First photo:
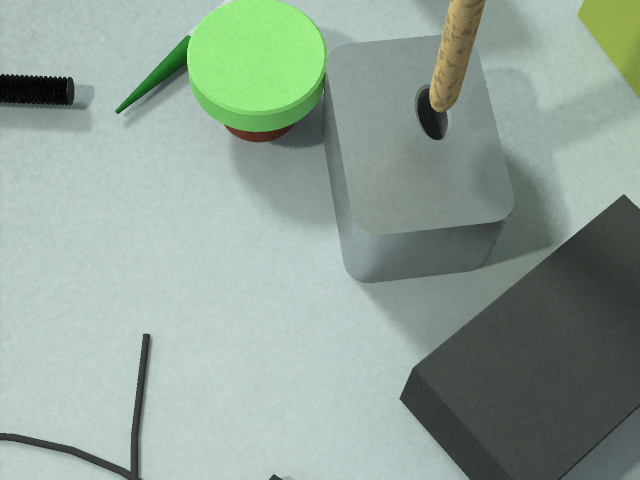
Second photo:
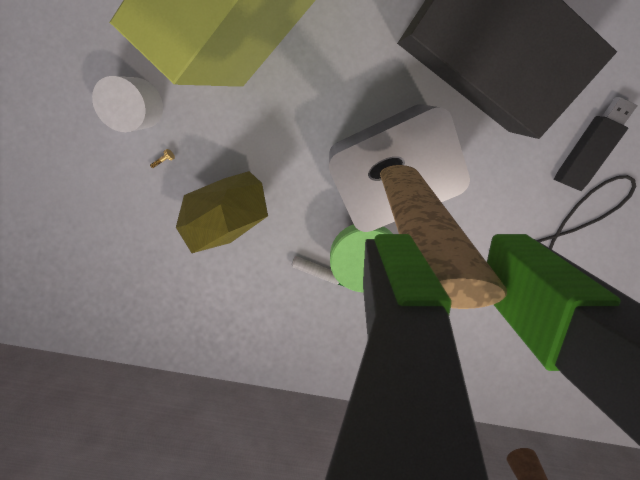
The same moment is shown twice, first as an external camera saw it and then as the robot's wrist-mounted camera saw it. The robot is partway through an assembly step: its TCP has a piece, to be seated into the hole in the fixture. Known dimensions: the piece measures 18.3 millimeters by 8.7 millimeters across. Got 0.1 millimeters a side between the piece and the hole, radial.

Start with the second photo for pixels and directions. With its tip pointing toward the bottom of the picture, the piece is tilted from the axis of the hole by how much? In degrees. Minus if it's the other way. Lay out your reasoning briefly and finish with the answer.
Tip at (399, 173)
50 mm back along its center line: (417, 208)
If it were straight, that would be at (426, 206)
The difference has a component of 2.4 px toward the bottom of the picture
At about 2.76 px/mm, that's 2.4 / 2.76 = 0.9 mm
Its back end leans asin(0.9 / 50) = 1° that way, so its tip points toward the top of the picture
Final answer: -1
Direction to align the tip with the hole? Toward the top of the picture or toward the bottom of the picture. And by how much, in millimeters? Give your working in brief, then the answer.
Tip at (399, 173), hole at (386, 168)
Gap along the axis ≈ 18.8 mm
Pushed straight in, it lands at (392, 165)
Its miss has a component of 3.1 px toward the top of the picture
Scale that way ≈ 1.89 px/mm
Offset = 3.1 / 1.89 = 1.6 mm
Final answer: Down, 1.6 mm
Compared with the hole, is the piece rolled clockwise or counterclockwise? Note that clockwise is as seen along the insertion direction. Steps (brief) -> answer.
Across its tip, its midline runs from (381, 173) to (416, 174)
Matched to the hole, that would run from (382, 180) to (415, 166)
So it's rolled about 25° clockwise
Final answer: Clockwise
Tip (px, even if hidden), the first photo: (445, 88)
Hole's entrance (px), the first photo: (433, 112)
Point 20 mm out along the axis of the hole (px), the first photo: (443, 75)
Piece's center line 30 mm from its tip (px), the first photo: (463, 19)
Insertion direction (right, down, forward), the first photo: [-0.04, 0.41, 0.91]
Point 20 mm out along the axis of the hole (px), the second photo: (392, 177)
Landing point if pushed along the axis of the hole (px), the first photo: (435, 122)
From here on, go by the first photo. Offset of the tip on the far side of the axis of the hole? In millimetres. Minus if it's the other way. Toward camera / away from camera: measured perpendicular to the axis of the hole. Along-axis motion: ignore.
-3.2
